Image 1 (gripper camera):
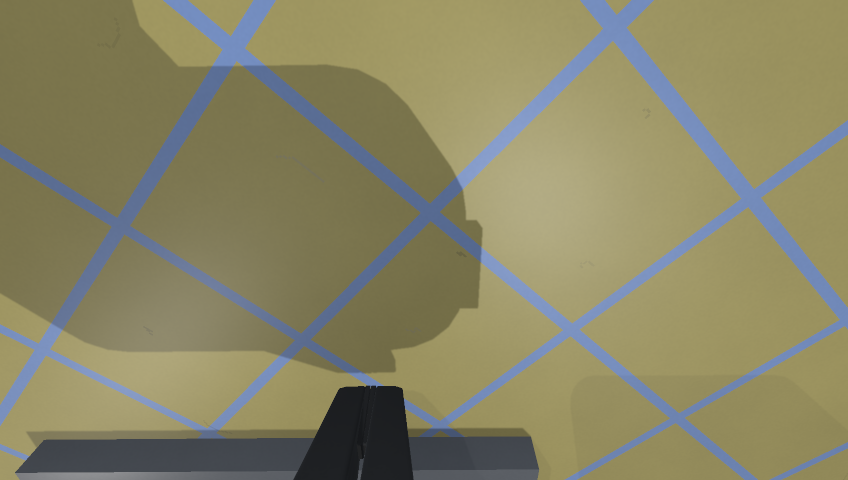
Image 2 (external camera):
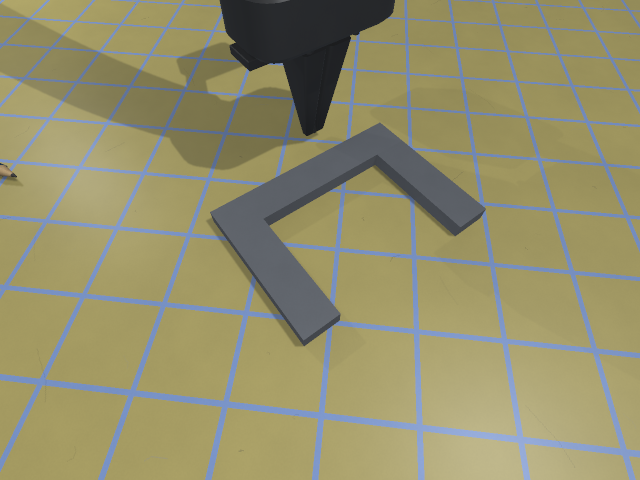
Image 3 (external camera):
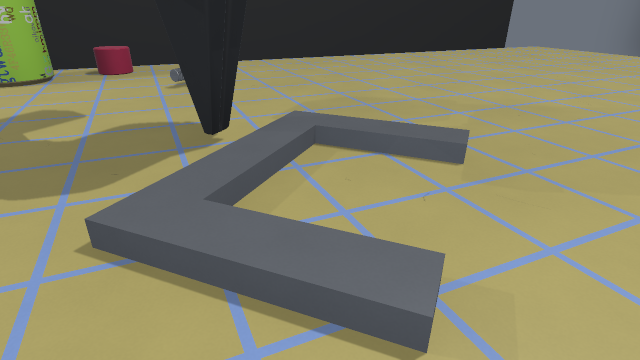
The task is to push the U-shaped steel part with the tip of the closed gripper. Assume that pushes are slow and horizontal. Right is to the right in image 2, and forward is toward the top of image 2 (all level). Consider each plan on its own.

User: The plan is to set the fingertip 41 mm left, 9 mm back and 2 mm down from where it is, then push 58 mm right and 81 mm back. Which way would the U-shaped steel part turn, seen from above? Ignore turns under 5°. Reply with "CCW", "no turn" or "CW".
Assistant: CCW

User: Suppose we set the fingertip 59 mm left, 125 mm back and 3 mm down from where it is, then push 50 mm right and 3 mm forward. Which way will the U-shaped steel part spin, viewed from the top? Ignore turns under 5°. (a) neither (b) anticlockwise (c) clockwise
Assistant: b

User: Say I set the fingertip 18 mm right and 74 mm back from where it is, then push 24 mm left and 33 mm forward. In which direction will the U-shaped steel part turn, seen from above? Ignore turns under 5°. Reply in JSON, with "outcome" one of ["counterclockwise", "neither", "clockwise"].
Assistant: {"outcome": "neither"}

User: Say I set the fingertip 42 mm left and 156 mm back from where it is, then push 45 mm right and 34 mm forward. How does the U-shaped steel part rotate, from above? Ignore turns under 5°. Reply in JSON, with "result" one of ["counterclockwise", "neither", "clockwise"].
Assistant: {"result": "counterclockwise"}

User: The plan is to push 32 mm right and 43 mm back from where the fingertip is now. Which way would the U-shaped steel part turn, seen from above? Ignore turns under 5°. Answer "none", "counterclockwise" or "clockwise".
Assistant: clockwise

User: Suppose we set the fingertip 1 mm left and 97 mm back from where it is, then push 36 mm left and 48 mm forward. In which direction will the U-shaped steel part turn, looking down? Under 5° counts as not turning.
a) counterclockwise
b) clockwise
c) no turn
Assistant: b

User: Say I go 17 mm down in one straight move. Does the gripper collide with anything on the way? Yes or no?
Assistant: Yes

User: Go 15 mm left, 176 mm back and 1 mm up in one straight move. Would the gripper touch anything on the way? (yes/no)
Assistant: yes

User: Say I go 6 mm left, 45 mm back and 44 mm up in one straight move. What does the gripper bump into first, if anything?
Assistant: Nothing
